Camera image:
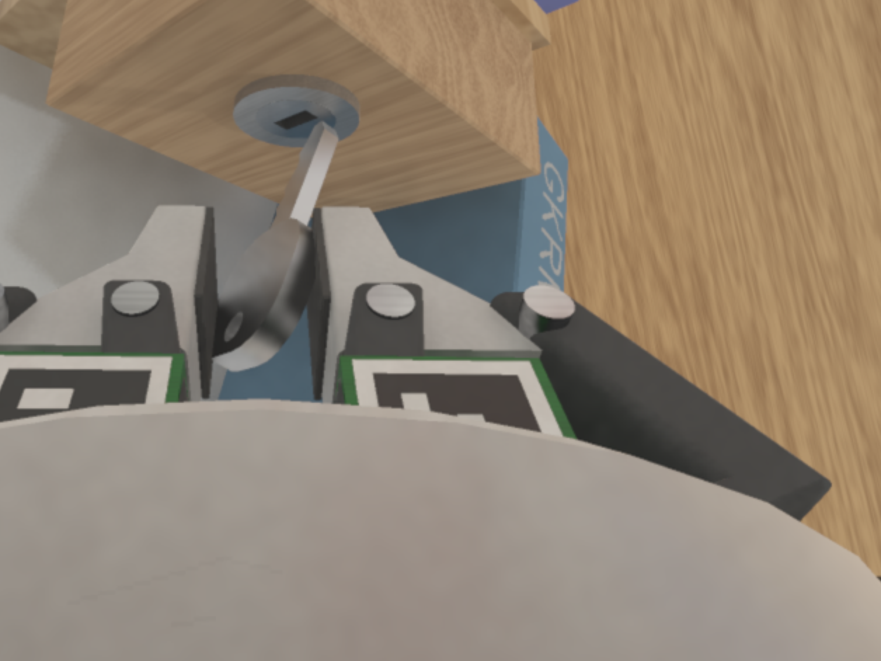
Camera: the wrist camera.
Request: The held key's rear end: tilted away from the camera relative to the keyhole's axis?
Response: No
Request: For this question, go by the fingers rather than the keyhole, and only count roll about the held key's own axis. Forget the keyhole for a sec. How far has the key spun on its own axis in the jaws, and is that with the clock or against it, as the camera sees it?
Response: 30.9 degrees with the clock
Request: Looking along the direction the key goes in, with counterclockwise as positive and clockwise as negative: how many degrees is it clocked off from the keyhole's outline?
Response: 16.3°
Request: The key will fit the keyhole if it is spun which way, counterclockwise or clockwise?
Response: clockwise
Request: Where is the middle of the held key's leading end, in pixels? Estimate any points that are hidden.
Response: [325, 128]
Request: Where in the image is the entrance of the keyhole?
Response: [295, 120]
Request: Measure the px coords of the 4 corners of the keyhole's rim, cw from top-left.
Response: [273, 122], [305, 109], [318, 117], [286, 129]
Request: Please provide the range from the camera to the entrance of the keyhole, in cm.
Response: 9.8 cm
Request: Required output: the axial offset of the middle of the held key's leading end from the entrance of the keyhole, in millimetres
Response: 1 mm
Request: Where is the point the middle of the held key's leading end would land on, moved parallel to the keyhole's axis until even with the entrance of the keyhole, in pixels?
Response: [325, 121]
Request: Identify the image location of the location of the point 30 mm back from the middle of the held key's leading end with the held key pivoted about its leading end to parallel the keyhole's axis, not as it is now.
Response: [315, 324]
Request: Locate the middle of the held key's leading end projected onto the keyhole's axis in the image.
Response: [295, 126]
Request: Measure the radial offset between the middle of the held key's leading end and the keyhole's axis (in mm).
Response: 5 mm
